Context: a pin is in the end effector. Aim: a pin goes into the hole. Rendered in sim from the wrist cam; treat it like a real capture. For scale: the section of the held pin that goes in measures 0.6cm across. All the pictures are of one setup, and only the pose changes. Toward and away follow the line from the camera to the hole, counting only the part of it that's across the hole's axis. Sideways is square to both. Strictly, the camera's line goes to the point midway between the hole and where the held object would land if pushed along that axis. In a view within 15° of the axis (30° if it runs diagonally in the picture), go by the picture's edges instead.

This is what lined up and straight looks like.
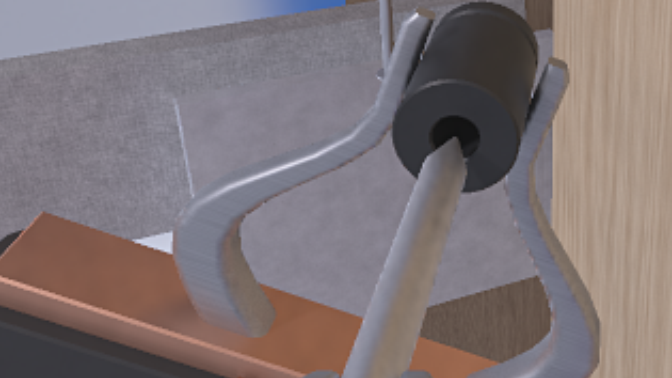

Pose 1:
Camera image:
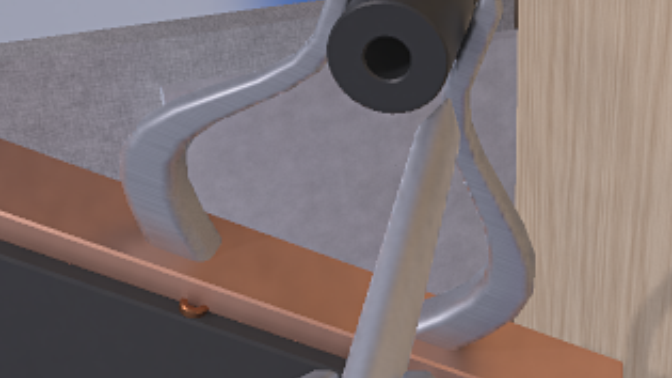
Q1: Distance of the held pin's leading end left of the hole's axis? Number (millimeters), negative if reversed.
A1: -10
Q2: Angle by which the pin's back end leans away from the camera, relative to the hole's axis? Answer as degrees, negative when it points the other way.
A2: 5.9
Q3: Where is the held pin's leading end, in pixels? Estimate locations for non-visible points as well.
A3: [448, 101]
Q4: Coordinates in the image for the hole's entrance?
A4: [387, 59]
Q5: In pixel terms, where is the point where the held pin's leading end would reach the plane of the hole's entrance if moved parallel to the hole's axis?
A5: [460, 68]
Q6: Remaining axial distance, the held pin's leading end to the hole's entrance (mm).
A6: 11 mm

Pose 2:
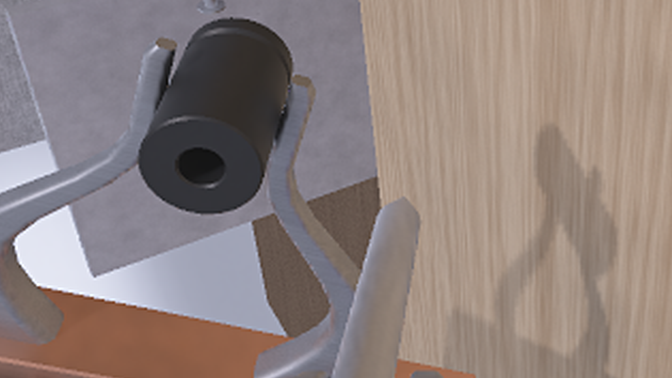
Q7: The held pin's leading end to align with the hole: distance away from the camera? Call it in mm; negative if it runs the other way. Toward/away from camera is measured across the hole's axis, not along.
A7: 11
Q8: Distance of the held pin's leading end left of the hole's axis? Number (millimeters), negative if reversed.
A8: -29
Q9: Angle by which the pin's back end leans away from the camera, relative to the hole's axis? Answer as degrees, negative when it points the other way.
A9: -16.0
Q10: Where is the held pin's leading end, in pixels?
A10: [403, 199]
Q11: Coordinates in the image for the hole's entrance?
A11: [201, 168]
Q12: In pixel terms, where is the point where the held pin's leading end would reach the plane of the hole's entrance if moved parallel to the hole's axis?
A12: [408, 151]
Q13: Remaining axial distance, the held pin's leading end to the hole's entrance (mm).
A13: 12 mm

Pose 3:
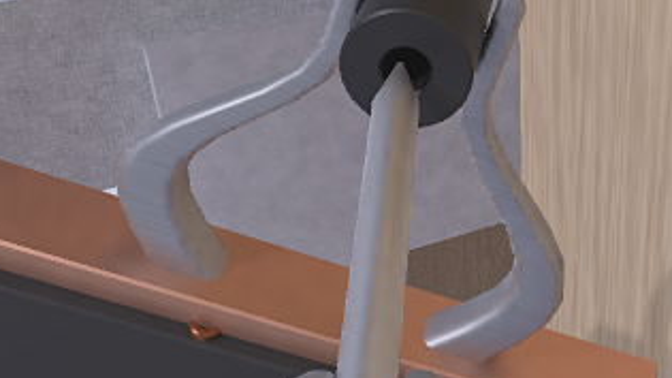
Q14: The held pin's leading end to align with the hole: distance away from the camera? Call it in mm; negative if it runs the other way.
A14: 1
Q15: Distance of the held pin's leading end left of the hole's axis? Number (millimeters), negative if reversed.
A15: 1
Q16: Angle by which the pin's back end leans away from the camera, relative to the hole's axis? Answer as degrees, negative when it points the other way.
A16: 7.9
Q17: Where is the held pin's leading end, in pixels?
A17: [400, 64]
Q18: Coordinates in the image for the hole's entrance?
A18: [405, 71]
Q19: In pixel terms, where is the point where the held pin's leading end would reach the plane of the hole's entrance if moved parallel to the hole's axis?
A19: [400, 63]
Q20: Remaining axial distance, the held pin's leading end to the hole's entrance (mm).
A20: 0 mm

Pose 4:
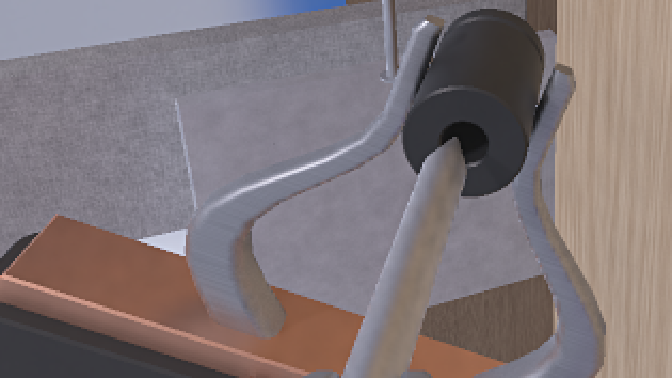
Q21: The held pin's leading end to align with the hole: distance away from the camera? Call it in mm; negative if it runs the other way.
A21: 2
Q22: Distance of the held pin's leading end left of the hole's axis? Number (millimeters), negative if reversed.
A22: 1
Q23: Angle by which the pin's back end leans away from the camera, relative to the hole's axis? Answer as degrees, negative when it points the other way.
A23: 0.0
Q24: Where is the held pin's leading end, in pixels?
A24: [455, 139]
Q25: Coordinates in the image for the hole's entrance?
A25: [464, 144]
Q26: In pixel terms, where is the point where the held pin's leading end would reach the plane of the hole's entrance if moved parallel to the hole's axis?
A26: [458, 130]
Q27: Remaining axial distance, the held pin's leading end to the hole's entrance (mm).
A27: 3 mm

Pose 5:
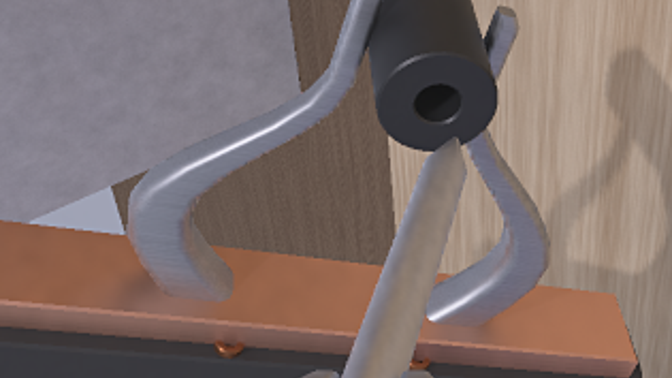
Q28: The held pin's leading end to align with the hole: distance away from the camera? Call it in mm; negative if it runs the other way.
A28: 1
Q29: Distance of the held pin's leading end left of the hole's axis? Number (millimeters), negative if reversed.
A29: -1
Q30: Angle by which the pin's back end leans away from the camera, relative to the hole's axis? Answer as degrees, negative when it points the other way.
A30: -12.5
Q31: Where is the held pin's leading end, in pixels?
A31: [455, 139]
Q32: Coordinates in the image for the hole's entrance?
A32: [438, 104]
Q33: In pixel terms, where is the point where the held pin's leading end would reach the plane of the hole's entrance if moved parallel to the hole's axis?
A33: [445, 97]
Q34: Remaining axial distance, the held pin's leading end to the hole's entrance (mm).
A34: 11 mm

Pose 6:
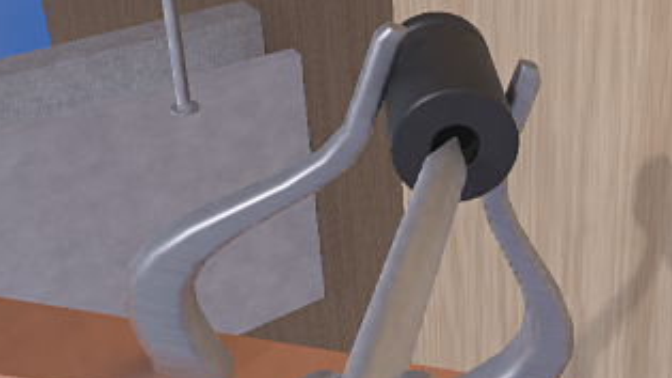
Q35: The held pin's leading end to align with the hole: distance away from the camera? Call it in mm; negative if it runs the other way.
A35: 2
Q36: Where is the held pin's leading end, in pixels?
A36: [455, 139]
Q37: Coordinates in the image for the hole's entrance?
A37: [456, 148]
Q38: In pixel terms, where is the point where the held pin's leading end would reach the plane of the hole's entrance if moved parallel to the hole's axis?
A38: [455, 138]
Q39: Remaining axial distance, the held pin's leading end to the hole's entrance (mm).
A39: 0 mm

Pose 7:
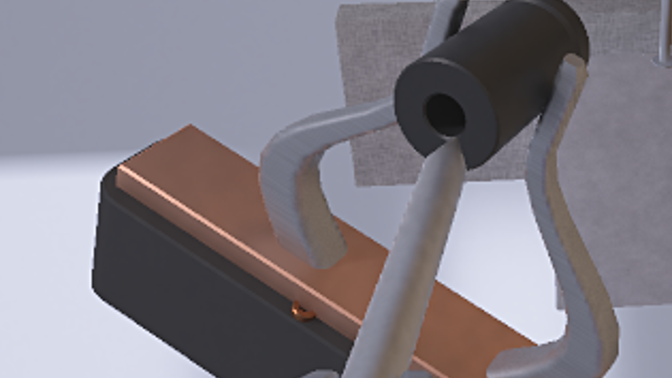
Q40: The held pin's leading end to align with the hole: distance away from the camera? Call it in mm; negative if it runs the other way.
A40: 3
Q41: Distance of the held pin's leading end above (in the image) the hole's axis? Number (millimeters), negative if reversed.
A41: -4
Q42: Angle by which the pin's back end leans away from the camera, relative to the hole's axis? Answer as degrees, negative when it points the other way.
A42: -16.7
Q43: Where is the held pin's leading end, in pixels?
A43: [455, 139]
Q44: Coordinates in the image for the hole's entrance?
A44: [444, 116]
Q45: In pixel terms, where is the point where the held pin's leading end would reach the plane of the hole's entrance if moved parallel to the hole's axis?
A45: [473, 124]
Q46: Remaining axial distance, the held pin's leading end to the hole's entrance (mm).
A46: 5 mm
